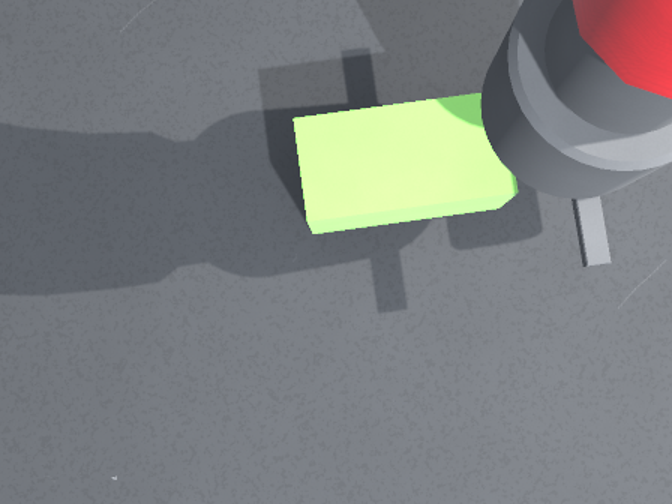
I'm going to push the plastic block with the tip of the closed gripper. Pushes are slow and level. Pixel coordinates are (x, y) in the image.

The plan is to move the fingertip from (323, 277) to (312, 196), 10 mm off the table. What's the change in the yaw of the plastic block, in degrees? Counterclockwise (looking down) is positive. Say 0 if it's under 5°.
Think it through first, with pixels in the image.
In the image, it goes mostly up.
The center of mass is at (402, 166). Projected to the push's height, it's at (400, 171).
The push's line passes left of the center of mass.
Pushing up, left of the center of mass, turns it clockwise.
Answer: -27
